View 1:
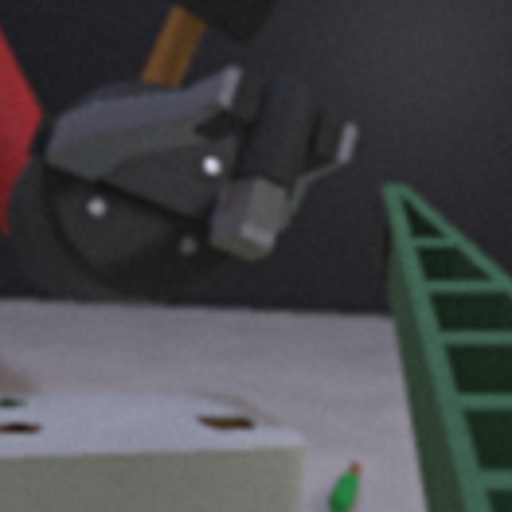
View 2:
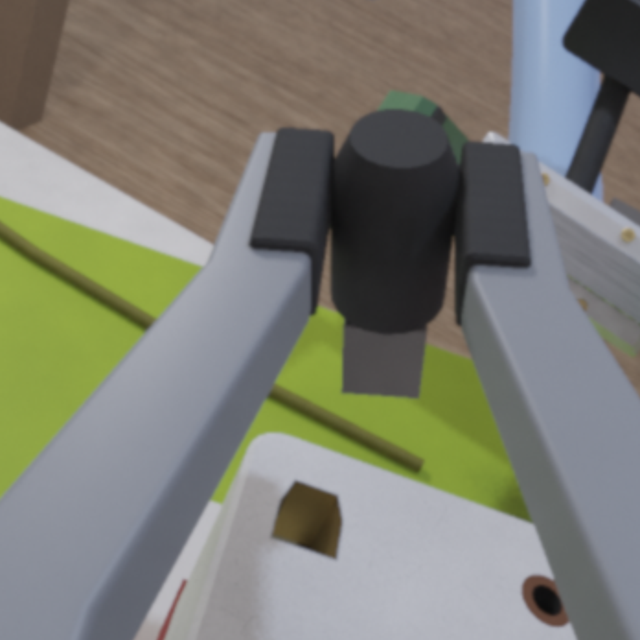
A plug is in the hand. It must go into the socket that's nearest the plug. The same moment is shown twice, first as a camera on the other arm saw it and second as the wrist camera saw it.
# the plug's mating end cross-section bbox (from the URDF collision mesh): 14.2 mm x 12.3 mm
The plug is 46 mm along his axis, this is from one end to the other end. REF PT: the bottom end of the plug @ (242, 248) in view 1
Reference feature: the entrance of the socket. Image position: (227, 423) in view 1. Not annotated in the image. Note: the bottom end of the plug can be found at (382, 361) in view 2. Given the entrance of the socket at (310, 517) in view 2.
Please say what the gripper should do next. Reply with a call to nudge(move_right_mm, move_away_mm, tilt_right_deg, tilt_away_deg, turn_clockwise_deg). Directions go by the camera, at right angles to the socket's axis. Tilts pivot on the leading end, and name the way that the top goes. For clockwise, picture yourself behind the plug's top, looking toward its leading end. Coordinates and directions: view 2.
nudge(1.7, 3.6, 15, 17, 5)
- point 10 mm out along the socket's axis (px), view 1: (230, 382)
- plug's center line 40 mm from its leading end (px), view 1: (284, 106)
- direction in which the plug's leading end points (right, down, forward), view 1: [-0.27, 0.92, -0.30]
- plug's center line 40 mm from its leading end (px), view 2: (396, 172)
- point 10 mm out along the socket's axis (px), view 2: (328, 483)
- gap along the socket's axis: 43.2 mm
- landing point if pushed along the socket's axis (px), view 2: (295, 526)
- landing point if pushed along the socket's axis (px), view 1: (233, 420)
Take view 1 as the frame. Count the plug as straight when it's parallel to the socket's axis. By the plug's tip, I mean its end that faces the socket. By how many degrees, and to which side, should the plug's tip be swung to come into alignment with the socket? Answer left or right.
12.9 degrees, right
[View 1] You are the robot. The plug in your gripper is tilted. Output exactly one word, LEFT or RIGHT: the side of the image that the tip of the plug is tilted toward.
LEFT
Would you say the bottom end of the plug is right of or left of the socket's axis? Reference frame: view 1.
right
